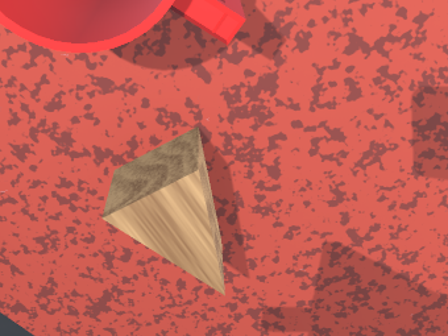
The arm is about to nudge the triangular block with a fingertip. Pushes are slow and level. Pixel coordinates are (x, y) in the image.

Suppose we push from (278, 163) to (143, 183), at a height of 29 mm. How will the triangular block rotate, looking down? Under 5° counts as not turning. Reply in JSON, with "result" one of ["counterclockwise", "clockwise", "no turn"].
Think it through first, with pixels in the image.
In the image, it goes mostly left.
The center of mass is at (177, 204). Projected to the push's height, it's at (177, 211).
The push's line passes above the center of mass.
Pushing left, above the center of mass, turns it counterclockwise.
Answer: {"result": "counterclockwise"}
